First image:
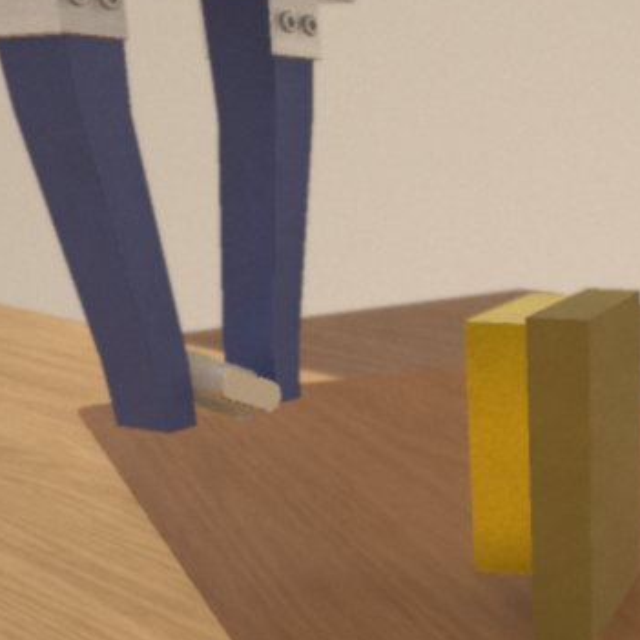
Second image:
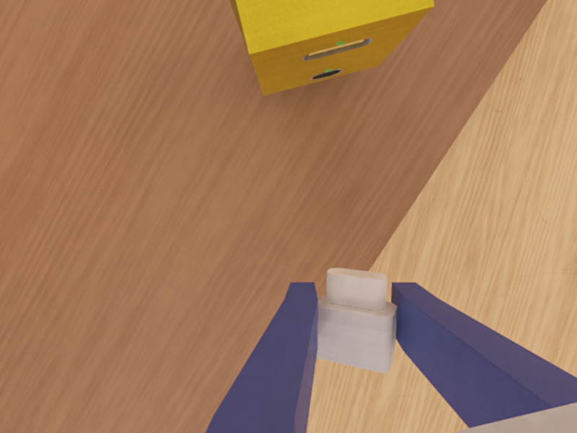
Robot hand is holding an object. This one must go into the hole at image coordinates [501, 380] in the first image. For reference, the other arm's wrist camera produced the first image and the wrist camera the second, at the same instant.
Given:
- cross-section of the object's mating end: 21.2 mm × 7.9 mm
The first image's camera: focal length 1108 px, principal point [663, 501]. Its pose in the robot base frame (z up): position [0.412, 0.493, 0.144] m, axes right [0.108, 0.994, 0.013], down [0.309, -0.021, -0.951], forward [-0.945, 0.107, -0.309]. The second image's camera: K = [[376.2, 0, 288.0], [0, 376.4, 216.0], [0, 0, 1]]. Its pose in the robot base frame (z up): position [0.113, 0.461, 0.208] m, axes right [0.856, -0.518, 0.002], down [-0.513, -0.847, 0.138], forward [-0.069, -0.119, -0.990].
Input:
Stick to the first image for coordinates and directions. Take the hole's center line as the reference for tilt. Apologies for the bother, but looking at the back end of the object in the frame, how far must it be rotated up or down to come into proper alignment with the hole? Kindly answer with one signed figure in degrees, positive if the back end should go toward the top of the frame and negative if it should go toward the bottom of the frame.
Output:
-3°

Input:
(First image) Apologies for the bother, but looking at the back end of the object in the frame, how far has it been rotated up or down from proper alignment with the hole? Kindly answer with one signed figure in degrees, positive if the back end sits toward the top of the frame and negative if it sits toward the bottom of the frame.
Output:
+3°

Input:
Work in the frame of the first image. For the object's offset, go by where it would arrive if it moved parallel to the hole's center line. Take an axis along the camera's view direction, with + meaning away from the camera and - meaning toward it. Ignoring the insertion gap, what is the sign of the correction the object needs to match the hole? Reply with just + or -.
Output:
-

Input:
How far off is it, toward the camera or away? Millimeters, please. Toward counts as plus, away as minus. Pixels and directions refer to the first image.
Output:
-10.0 mm

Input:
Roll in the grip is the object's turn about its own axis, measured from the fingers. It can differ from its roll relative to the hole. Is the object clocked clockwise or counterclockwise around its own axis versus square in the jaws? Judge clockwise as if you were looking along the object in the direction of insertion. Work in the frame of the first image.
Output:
counterclockwise

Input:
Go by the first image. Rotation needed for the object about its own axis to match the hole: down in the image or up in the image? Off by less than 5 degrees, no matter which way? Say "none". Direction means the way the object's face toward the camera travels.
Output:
down

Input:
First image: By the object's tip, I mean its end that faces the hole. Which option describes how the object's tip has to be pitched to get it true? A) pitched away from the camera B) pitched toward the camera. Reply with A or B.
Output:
A

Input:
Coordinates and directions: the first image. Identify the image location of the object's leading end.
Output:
[252, 390]

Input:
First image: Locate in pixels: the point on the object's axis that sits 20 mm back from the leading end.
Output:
[197, 384]

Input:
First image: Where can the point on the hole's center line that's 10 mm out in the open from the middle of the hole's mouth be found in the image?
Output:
[462, 378]

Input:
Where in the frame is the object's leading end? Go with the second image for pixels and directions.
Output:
[356, 273]

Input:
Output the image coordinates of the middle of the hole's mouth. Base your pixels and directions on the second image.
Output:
[336, 50]

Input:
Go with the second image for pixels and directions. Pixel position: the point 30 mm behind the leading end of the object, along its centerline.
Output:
[354, 353]

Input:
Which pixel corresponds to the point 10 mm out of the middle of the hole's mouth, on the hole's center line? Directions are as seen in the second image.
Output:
[344, 83]

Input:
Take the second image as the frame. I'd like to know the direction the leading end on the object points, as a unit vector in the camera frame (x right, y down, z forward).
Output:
[0.00, -0.99, -0.15]

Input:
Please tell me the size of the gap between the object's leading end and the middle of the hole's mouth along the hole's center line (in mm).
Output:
72.0 mm

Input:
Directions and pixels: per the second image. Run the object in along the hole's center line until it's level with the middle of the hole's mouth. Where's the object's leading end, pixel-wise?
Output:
[308, 64]

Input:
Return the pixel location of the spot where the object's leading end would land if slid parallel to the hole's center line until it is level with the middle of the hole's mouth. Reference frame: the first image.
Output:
[513, 406]

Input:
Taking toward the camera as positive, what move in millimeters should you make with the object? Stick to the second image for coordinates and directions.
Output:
7.0 mm

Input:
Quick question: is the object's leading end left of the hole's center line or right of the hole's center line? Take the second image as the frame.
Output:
left

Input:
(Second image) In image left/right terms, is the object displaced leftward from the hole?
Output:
Yes
